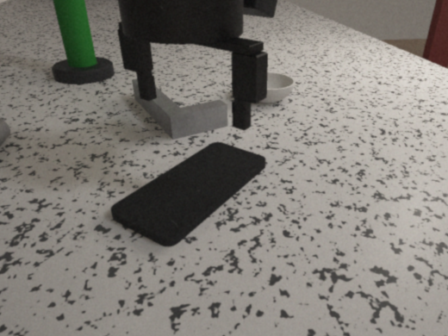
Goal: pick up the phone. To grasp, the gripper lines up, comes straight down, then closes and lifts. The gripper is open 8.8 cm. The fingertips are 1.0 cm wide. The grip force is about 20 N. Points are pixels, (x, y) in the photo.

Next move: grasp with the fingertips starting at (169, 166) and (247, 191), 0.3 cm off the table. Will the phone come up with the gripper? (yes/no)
yes
